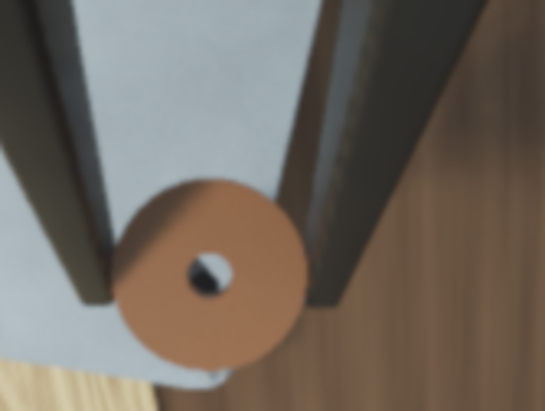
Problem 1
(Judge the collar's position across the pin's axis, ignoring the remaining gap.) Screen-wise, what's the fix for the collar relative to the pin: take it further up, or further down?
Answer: Take it further down on the screen.
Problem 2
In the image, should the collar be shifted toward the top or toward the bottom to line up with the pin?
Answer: Toward the bottom
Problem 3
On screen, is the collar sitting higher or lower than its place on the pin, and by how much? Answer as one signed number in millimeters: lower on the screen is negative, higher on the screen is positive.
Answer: +4.7 mm
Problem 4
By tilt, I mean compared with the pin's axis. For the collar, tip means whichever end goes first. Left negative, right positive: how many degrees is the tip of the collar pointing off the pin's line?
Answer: 11°
